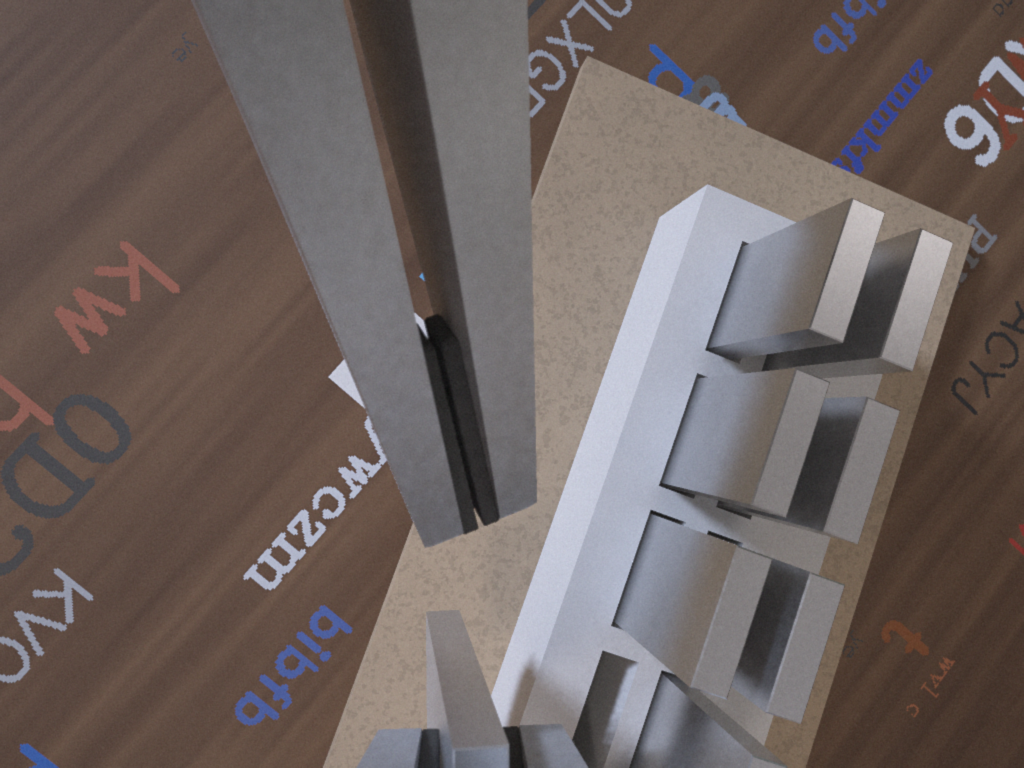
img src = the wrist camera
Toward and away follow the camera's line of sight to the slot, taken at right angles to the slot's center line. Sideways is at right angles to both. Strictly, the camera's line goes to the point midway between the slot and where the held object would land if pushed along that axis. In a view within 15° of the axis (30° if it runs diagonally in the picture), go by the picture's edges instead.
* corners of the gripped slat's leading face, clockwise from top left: x=425, y=611, x=459, y=609, x=460, y=730, x=426, y=733
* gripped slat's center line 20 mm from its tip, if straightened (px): x=455, y=718

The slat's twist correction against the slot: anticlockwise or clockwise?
The twist correction is clockwise.

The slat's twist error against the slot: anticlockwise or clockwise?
The twist error is anticlockwise.
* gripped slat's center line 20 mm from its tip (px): x=453, y=718

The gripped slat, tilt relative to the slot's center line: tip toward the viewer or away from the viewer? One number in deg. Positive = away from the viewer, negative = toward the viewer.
+1
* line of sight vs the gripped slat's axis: 17°
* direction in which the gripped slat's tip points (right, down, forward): [-0.15, 0.04, 0.99]
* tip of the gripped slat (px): x=443, y=670
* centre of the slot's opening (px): x=600, y=715
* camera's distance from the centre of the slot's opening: 14.3 cm

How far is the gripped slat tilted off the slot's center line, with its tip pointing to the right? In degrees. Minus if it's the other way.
+1

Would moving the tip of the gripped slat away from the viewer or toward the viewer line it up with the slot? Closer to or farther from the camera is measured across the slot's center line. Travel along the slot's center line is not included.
away
